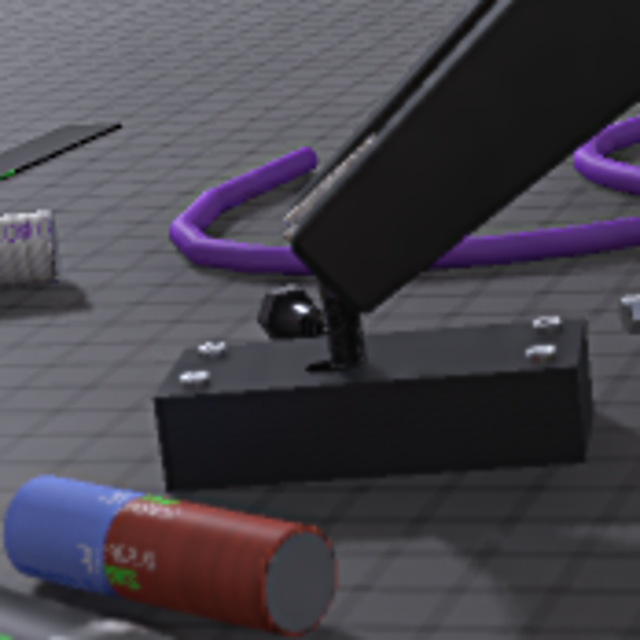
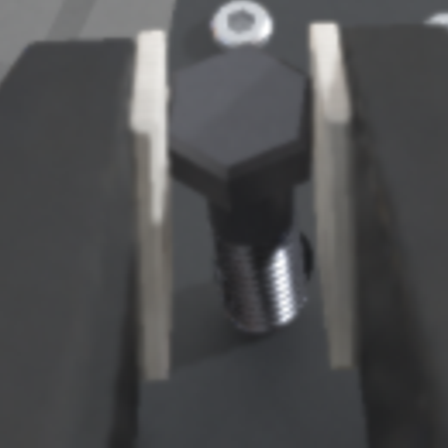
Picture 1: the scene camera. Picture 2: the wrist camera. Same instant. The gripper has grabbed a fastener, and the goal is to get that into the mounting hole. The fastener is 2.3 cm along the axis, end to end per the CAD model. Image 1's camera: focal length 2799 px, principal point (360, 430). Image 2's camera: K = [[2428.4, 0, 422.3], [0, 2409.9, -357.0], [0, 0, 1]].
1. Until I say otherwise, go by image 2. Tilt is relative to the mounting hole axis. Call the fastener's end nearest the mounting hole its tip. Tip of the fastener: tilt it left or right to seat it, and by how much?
Left by 2°
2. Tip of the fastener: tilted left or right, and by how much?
Right by 2°
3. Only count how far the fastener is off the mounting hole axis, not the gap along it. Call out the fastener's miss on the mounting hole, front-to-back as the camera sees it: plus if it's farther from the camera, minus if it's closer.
-3.0 mm
